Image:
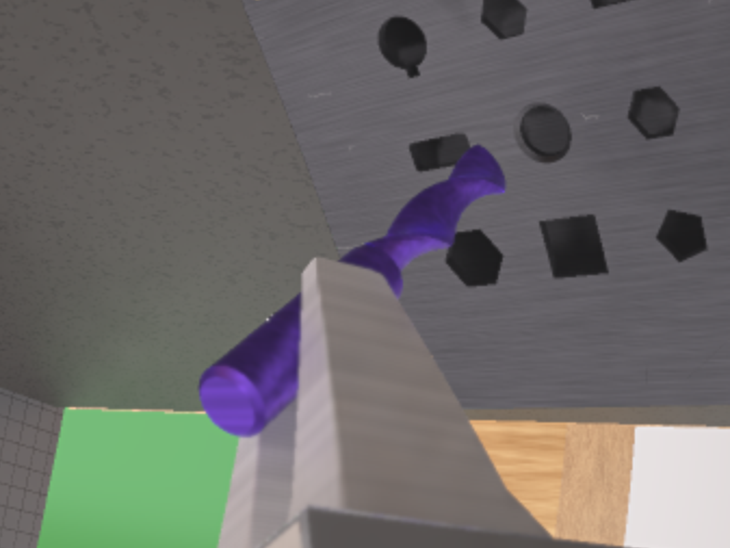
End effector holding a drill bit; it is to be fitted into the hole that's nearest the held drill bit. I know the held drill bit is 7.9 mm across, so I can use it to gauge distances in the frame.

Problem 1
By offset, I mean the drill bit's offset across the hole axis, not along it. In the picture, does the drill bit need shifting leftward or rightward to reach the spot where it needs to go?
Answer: It needs shifting rightward.
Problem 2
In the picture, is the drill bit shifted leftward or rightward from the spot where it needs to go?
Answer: It's shifted leftward.
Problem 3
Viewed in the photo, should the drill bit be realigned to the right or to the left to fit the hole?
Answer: Right
